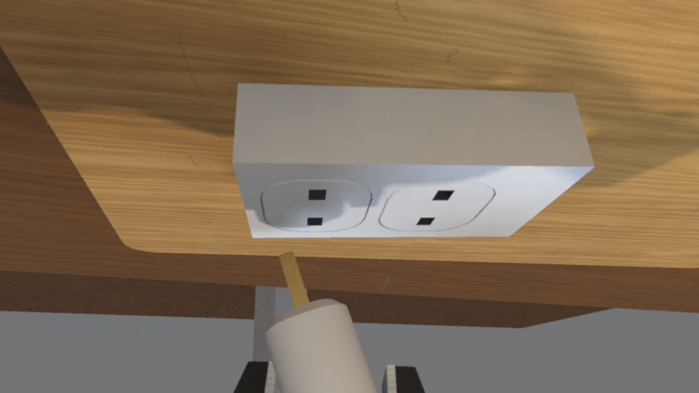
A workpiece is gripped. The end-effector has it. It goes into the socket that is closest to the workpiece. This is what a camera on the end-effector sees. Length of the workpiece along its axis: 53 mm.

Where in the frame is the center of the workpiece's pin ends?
(289, 269)
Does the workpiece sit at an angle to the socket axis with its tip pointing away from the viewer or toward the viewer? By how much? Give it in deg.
away, 5°
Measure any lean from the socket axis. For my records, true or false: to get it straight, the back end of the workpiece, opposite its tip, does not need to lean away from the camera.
False
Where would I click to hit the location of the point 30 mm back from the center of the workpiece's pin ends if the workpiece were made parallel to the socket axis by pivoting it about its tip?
(288, 376)
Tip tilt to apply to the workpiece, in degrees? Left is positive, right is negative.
-17°
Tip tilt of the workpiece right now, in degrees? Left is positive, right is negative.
+17°
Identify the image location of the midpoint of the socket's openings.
(316, 209)
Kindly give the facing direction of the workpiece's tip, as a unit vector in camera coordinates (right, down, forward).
[-0.33, -0.84, 0.44]
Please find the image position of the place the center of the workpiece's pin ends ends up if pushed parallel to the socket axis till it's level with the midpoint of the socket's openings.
(290, 209)
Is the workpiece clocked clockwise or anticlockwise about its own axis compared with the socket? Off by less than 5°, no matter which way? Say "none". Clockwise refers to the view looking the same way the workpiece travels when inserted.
none
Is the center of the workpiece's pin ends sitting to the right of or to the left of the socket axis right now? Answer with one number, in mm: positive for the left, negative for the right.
8.0
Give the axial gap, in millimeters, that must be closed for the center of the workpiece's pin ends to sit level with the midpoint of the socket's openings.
19.7 mm
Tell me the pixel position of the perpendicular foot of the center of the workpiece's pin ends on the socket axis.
(316, 269)
